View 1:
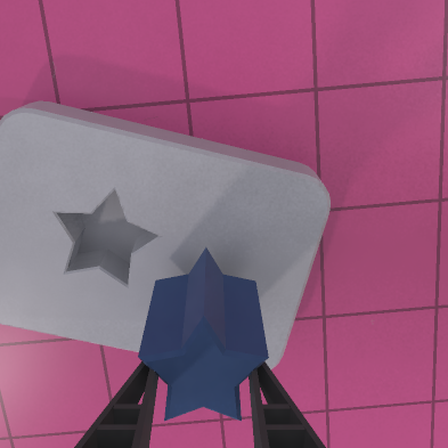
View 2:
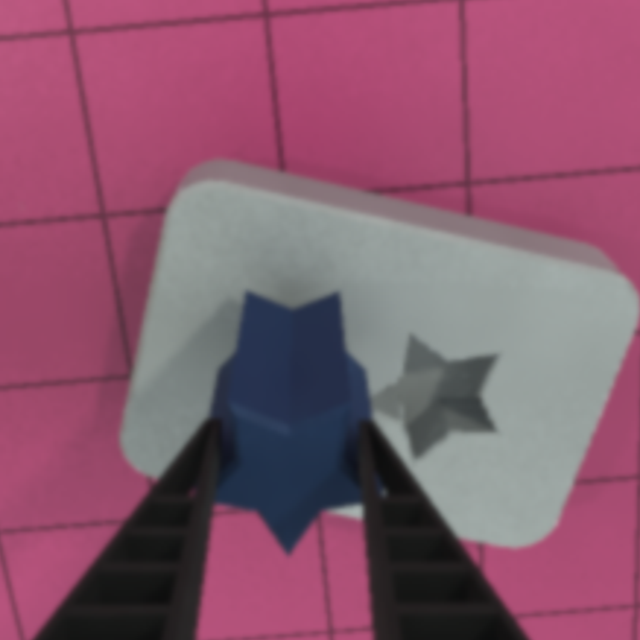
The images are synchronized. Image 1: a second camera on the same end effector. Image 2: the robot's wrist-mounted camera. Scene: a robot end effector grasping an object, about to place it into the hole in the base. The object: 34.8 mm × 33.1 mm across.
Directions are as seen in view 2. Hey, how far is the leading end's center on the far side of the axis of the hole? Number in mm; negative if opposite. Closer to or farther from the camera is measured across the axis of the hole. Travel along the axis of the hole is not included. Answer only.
-23

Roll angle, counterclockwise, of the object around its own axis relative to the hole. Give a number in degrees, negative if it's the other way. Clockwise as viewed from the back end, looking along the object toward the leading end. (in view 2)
13

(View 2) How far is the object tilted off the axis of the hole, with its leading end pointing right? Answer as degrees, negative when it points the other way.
0
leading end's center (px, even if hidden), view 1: (205, 293)
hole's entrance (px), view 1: (104, 240)
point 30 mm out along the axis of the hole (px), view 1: (84, 278)
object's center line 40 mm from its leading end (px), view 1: (203, 361)
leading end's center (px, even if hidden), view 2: (292, 345)
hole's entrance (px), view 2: (436, 399)
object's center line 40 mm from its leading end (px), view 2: (289, 452)
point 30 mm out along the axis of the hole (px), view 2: (458, 478)
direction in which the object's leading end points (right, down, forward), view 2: [-0.02, -0.29, 0.96]
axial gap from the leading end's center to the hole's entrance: 5 mm
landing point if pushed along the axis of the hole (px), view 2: (292, 334)
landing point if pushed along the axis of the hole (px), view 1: (205, 286)

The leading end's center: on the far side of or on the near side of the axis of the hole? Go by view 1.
far side

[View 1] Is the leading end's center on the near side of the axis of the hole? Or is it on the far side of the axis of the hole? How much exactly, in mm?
far side, 9 mm
